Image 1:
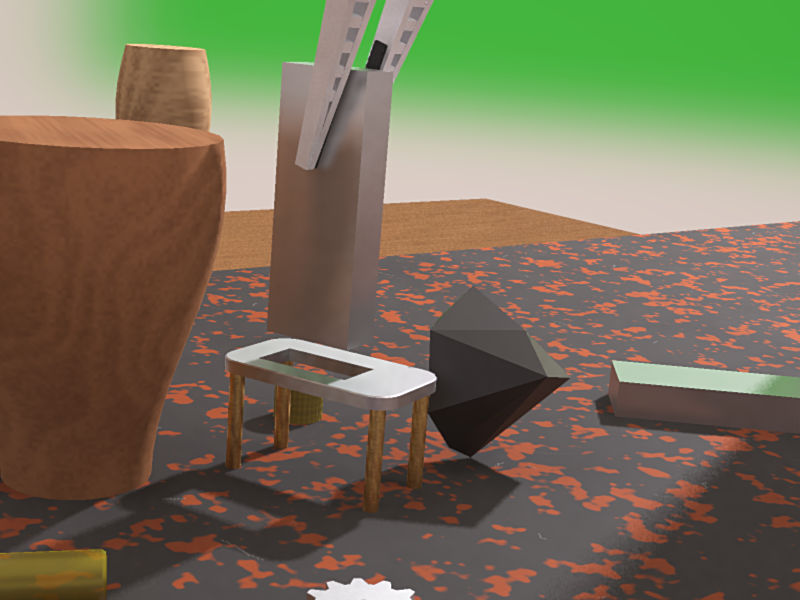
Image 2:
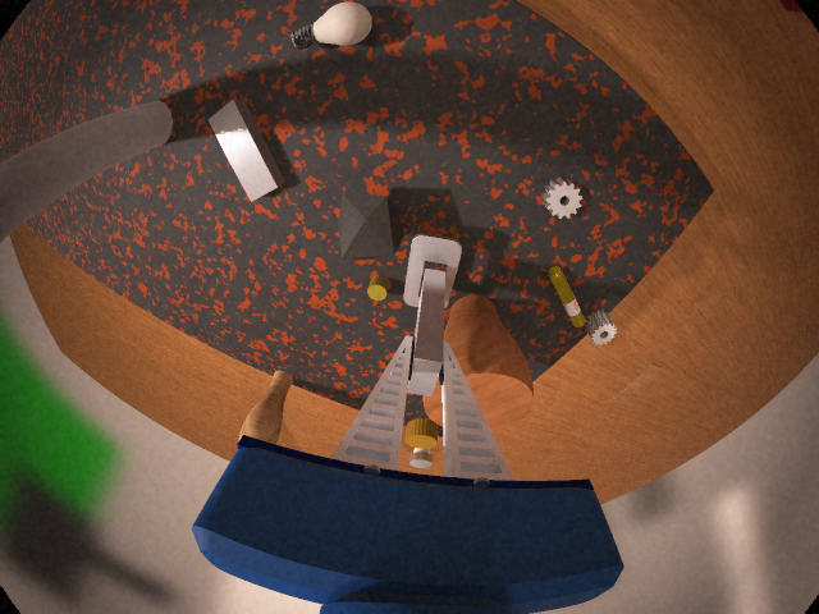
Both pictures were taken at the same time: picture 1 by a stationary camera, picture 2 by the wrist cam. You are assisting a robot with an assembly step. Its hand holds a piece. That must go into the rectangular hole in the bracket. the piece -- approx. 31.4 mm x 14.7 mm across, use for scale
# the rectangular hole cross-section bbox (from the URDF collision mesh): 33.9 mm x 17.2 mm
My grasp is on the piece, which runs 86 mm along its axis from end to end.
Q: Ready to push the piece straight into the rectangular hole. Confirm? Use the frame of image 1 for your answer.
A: Yes. It's lined up and straight, so slide it straight in.
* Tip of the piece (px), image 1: [319, 336]
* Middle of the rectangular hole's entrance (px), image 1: [316, 363]
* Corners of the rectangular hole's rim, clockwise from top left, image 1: [258, 357], [289, 348], [374, 369], [344, 380]
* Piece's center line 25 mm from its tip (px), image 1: [324, 260]
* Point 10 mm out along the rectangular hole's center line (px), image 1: [318, 333]
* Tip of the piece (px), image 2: [431, 287]
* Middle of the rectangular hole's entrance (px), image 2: [432, 281]
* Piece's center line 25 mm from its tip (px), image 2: [430, 308]
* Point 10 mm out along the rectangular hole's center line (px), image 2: [431, 288]
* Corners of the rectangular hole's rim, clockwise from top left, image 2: [424, 260], [447, 264], [439, 300], [418, 296]
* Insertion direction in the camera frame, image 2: [0.10, -0.64, 0.76]
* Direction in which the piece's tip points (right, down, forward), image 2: [0.10, -0.64, 0.76]
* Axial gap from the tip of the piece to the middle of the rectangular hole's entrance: 9.2 mm
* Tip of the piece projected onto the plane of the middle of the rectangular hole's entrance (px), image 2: [432, 280]
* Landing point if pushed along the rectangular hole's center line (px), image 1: [317, 363]
